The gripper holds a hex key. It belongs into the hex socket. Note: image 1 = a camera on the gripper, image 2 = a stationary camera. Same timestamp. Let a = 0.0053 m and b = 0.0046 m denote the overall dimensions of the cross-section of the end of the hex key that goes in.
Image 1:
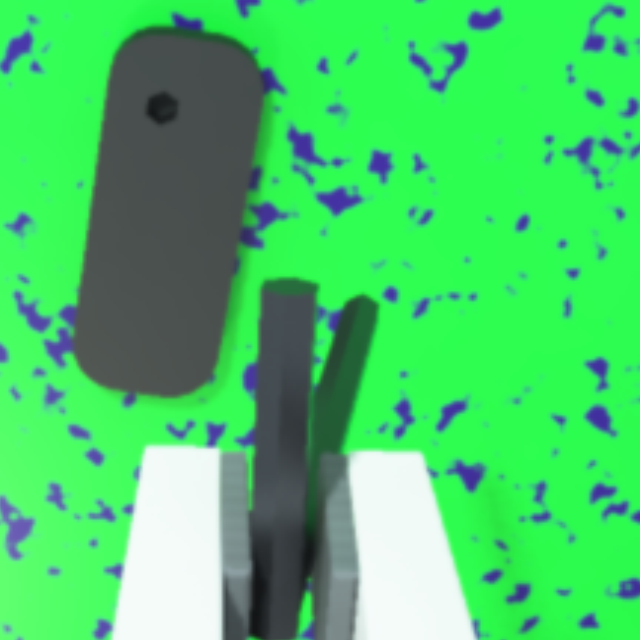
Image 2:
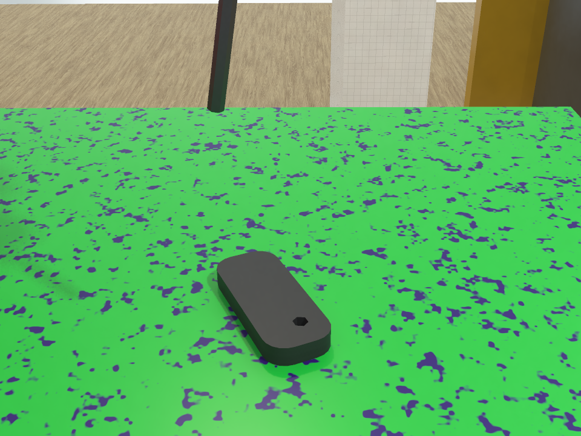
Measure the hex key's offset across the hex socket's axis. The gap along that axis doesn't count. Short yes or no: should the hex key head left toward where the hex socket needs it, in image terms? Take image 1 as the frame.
Yes

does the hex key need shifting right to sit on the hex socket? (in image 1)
no

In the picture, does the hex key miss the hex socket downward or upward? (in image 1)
It misses downward in the picture.

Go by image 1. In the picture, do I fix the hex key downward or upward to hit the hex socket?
Fix it upward in the picture.

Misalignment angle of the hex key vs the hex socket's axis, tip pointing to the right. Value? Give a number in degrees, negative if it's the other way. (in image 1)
10

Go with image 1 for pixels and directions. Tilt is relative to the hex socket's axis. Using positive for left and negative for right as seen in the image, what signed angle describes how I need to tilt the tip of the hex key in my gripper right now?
10°

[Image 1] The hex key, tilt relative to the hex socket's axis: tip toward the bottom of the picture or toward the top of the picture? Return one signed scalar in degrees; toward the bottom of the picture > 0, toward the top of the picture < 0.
2

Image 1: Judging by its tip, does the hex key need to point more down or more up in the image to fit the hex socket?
up
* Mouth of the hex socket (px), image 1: (162,108)
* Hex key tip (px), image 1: (362,310)
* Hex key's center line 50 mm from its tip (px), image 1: (318,457)
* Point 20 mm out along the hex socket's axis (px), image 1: (159,138)
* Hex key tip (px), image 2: (215,110)
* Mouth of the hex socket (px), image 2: (300,321)
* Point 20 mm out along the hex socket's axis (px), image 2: (300,277)
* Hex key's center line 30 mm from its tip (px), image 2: (226,10)
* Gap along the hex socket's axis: 89 mm
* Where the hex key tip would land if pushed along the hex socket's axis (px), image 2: (230,340)
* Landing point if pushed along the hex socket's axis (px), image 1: (321,135)

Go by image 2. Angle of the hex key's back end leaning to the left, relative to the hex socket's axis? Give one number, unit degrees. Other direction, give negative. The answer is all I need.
-10
